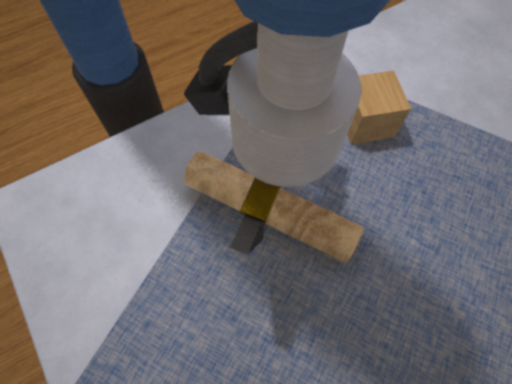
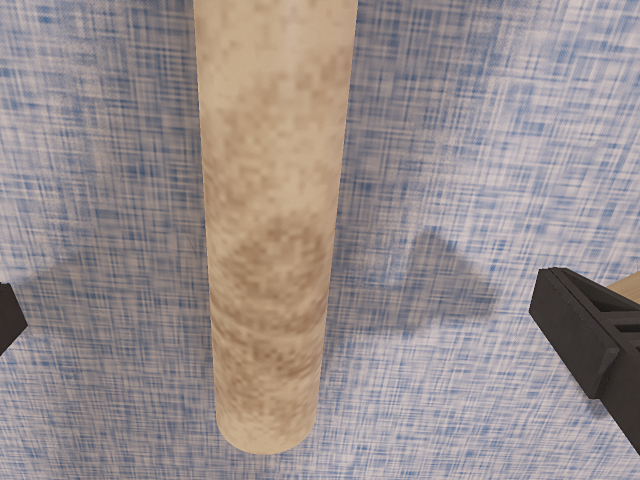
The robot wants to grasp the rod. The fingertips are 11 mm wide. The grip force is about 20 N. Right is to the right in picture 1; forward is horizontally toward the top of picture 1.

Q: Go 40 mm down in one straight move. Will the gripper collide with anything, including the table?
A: No
